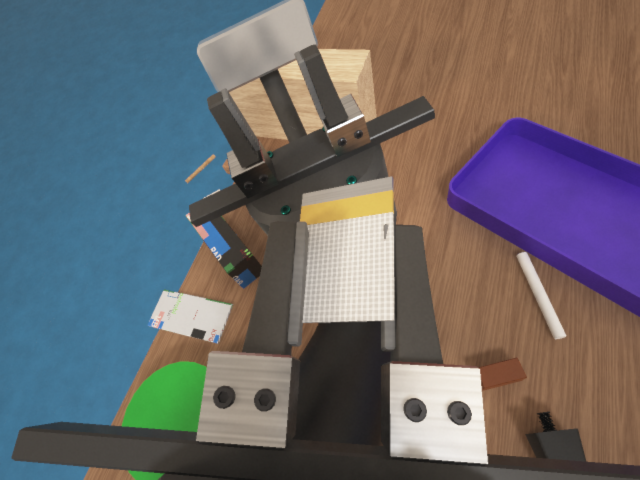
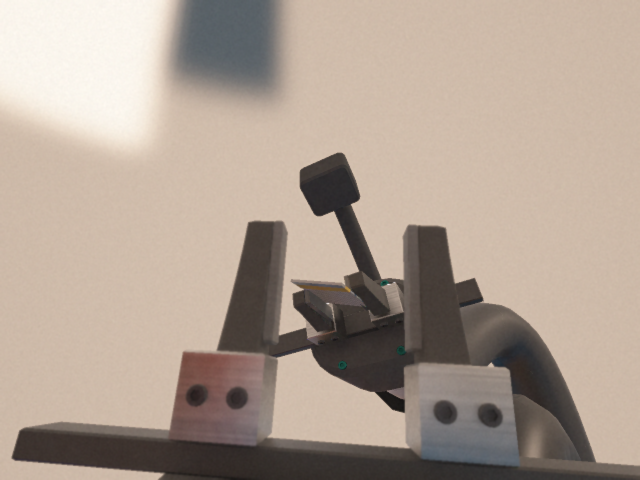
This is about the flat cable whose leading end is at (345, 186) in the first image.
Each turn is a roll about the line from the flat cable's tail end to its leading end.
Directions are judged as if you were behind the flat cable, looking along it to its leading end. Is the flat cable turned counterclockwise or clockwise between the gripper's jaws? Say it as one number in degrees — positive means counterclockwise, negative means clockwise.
22
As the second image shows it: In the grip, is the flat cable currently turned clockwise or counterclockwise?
clockwise
